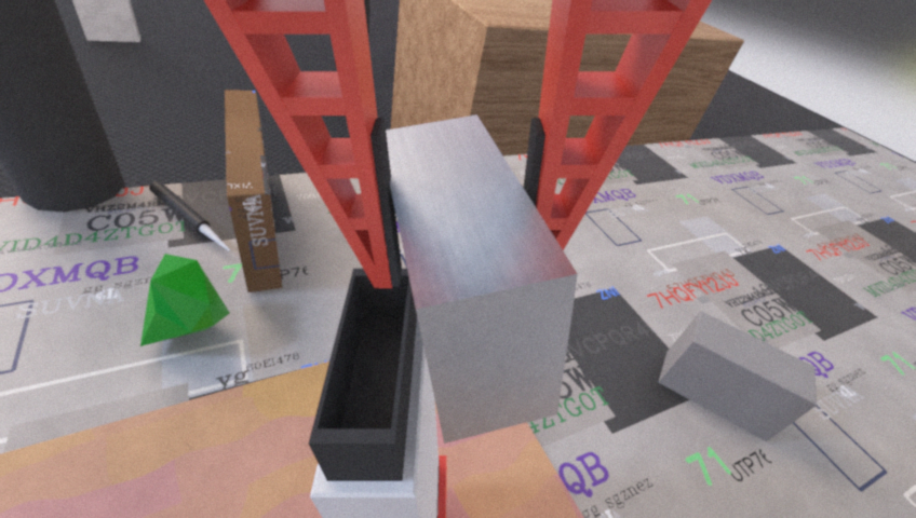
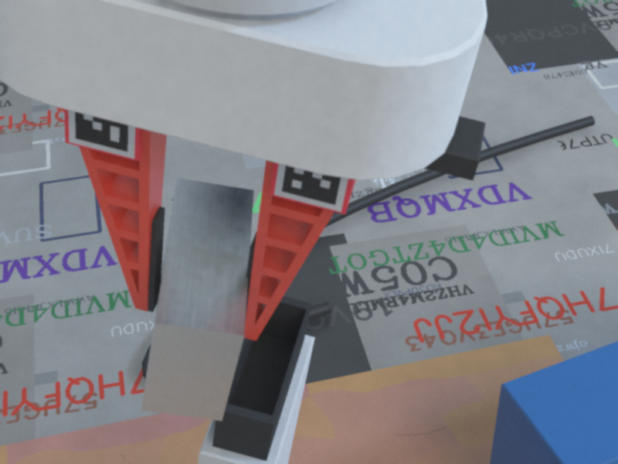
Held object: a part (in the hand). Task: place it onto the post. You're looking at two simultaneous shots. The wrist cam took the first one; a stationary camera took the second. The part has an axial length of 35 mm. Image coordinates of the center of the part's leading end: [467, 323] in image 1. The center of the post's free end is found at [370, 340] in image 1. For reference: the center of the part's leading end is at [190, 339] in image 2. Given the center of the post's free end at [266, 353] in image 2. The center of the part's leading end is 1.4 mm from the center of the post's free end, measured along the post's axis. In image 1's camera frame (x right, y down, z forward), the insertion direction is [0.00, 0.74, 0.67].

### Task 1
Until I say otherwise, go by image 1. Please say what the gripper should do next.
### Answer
Tilt the part's tail end 4 degrees right, pivoting on its leading end. Turn it 13 degrees clockwise, as seen from its tail end. Move the part 20.9 mm left. Then push it straight on.
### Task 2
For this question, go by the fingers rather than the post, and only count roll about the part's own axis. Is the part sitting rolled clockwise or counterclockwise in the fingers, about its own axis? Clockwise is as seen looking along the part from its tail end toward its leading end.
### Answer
Counterclockwise
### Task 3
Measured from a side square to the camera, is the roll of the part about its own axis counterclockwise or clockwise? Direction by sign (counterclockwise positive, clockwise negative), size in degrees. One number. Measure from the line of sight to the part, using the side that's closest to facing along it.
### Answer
9
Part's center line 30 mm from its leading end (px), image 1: [456, 208]
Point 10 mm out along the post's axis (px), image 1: [363, 308]
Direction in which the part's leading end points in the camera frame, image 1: [0.08, 0.74, 0.66]
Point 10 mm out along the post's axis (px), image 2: [271, 328]
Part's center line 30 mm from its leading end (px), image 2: [205, 264]
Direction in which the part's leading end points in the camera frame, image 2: [-0.21, 0.70, 0.68]
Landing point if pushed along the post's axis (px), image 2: [190, 343]
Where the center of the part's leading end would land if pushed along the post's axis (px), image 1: [467, 327]
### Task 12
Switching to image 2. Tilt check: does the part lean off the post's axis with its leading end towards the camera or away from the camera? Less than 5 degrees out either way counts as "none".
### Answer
none
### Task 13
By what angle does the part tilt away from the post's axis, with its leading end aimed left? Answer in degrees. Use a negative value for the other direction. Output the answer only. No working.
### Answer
4
